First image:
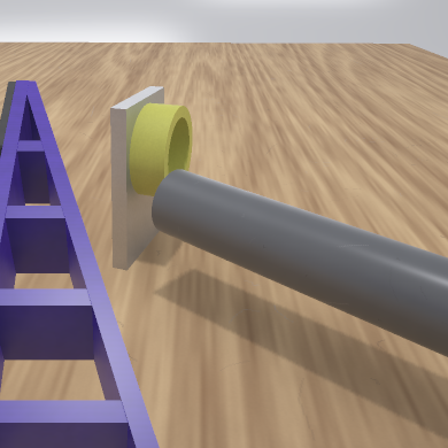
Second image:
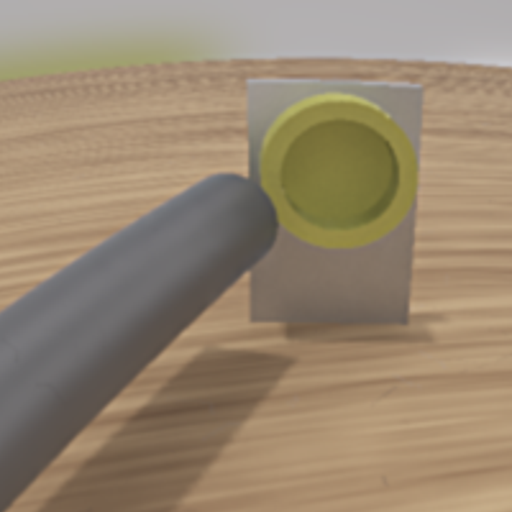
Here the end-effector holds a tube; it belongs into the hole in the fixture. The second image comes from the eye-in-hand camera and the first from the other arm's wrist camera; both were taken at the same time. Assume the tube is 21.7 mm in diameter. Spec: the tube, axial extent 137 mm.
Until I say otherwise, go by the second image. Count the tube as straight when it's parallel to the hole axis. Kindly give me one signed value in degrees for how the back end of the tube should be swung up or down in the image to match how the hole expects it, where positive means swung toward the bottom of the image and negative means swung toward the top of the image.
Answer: -2°
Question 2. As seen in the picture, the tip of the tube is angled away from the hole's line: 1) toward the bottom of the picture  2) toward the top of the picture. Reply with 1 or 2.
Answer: 2
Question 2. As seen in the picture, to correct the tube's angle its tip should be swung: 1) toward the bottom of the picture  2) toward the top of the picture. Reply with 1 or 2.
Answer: 1
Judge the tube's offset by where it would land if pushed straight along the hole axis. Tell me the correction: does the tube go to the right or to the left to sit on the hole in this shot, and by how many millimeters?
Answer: To the right, 23.6 millimeters
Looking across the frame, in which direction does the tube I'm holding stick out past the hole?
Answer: To the left.
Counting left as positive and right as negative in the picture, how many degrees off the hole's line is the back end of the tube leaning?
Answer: 21°
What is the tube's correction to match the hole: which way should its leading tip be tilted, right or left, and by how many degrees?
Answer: Left, 21 degrees
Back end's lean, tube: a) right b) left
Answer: b
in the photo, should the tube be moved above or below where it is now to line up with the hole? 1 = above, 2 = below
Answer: 1
